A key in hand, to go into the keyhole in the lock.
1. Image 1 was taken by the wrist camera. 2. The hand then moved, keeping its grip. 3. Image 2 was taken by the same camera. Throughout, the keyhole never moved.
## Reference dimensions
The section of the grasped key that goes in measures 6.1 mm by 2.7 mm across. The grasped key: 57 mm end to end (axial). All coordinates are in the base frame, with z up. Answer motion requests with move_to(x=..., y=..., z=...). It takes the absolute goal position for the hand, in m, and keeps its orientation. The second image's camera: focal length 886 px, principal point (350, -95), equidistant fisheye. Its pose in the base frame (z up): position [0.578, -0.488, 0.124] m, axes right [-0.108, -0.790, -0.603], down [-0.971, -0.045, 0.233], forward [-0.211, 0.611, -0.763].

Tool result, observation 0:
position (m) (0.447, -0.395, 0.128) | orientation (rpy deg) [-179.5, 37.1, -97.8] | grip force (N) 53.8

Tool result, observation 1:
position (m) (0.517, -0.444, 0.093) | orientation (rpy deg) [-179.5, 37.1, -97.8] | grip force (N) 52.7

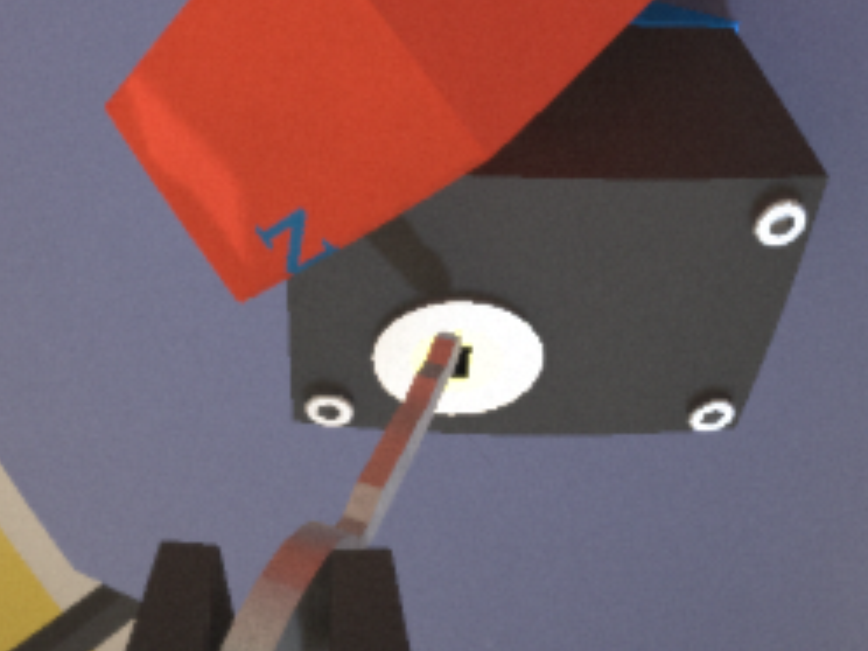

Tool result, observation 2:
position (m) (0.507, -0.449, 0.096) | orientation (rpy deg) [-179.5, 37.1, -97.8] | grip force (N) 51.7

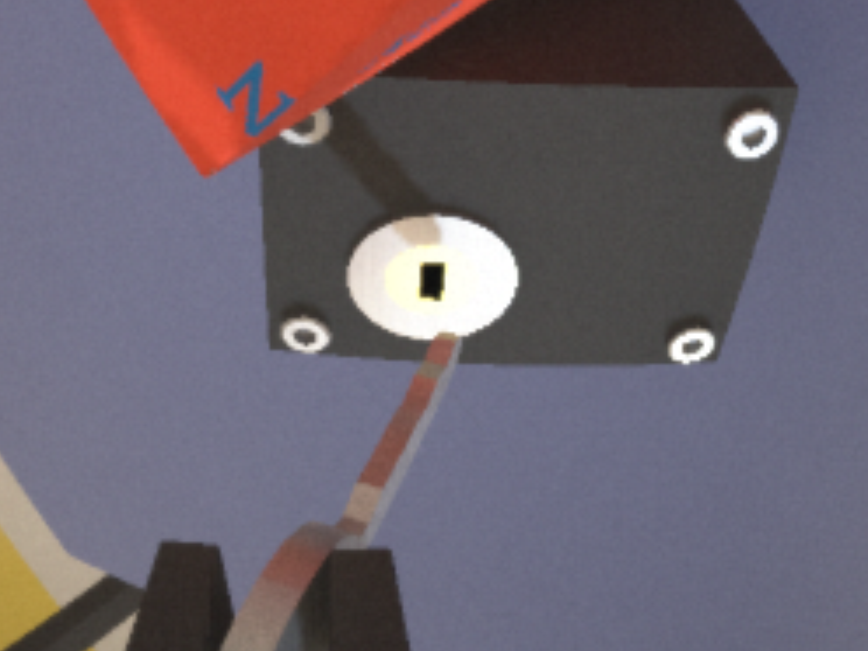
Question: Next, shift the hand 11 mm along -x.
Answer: move_to(x=0.496, y=-0.449, z=0.096)
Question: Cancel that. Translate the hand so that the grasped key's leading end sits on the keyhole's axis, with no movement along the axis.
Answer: move_to(x=0.508, y=-0.447, z=0.097)
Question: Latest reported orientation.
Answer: [-179.5, 37.1, -97.8]
